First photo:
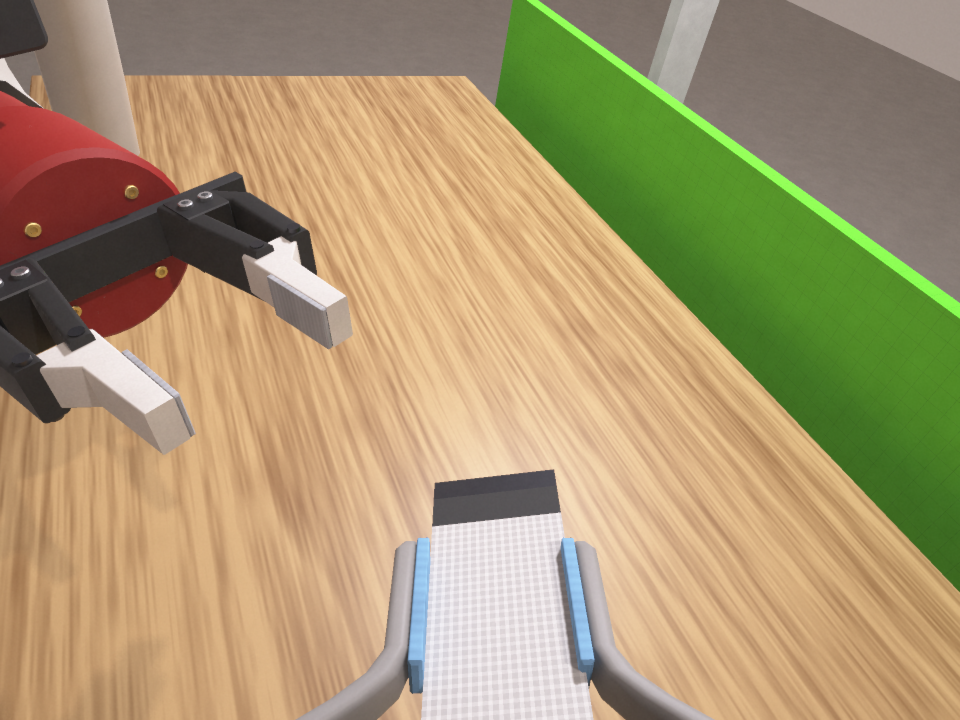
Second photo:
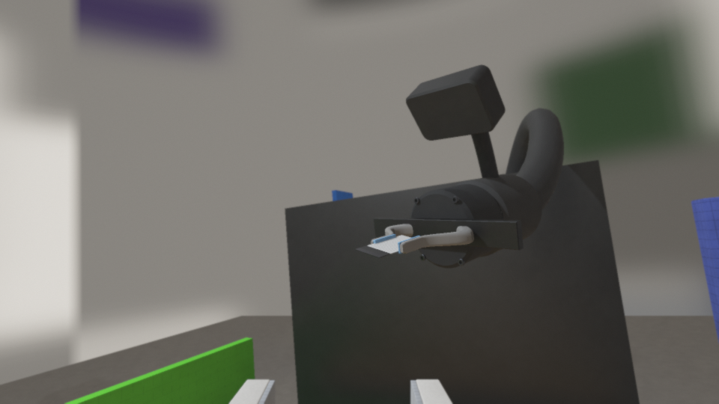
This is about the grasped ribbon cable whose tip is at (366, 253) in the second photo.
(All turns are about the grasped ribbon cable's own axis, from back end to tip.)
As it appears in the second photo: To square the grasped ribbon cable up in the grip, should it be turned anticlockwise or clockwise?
anticlockwise
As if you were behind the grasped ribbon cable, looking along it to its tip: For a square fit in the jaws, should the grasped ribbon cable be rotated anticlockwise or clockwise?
clockwise
